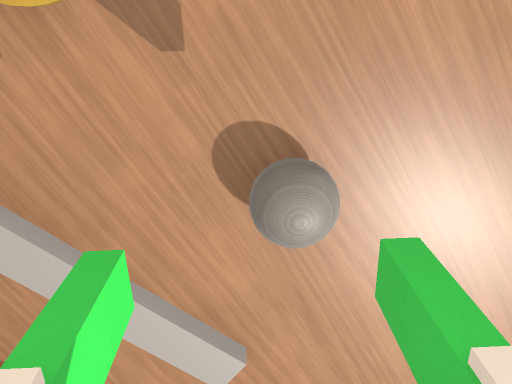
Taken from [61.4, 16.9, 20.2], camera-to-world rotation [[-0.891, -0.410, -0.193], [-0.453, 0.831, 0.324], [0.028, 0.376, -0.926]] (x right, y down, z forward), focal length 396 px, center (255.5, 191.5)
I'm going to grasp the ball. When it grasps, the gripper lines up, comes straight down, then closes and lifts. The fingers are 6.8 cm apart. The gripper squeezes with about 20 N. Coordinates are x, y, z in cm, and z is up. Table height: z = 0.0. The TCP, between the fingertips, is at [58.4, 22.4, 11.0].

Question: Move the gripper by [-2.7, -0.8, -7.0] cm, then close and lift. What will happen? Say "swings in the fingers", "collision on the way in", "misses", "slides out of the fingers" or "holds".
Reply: slides out of the fingers
